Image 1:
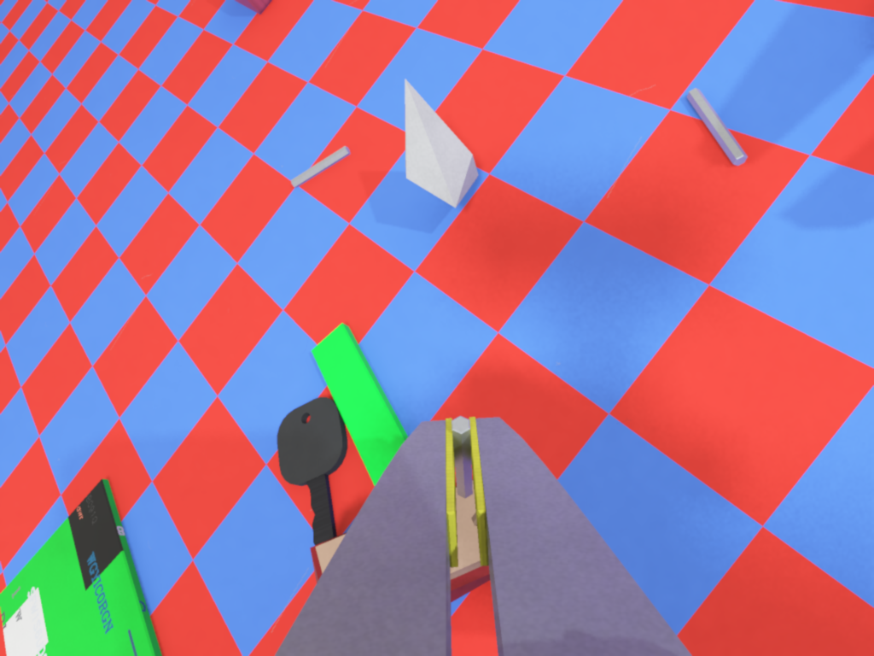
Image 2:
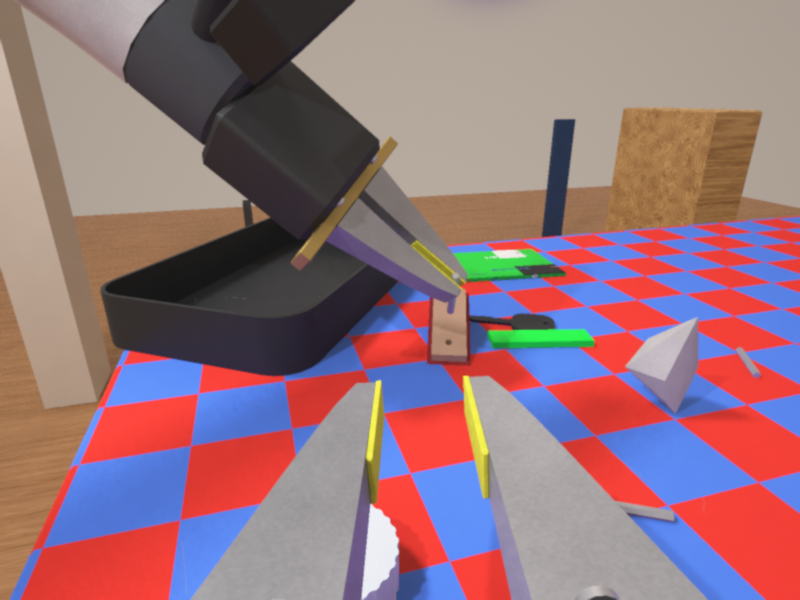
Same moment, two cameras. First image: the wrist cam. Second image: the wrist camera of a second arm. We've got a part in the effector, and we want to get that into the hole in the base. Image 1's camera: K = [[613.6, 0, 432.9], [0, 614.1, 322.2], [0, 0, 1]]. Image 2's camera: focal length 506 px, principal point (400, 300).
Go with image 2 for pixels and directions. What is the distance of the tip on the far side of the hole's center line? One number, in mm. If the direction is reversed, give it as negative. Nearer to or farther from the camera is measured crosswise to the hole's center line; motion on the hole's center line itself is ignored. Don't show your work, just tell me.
2.4
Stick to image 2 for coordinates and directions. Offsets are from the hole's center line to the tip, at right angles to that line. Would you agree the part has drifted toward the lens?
No
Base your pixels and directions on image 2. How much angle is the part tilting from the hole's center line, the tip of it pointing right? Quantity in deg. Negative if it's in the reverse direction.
-3
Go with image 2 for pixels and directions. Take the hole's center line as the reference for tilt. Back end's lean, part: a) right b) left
a
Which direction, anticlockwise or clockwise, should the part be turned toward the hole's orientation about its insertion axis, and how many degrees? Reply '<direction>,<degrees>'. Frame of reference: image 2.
anticlockwise,19
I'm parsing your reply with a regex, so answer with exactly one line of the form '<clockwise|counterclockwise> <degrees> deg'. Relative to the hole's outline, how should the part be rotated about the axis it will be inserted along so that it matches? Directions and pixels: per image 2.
counterclockwise 19 deg
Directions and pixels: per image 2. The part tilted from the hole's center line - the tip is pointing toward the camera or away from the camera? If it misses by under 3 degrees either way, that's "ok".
Away
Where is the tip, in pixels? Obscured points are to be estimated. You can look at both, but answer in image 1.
(464, 490)
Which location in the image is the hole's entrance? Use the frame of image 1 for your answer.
(479, 519)
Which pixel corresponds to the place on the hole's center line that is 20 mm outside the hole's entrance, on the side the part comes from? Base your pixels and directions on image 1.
(475, 492)
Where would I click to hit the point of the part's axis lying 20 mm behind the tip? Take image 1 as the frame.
(462, 449)
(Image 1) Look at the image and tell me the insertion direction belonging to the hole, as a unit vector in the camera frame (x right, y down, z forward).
[0.11, 0.57, 0.81]
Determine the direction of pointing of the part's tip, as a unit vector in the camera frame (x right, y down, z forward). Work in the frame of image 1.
[0.07, 0.64, 0.77]
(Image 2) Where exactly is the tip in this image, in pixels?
(450, 311)
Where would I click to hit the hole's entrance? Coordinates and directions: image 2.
(448, 342)
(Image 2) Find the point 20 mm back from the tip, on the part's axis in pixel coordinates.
(453, 288)
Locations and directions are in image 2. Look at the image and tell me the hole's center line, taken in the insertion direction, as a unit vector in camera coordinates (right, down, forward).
[0.04, 0.68, 0.74]
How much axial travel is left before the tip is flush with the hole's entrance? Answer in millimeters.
24.1 mm
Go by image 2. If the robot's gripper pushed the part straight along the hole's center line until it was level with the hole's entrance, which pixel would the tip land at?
(448, 338)
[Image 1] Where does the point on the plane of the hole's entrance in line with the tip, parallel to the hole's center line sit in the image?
(470, 522)
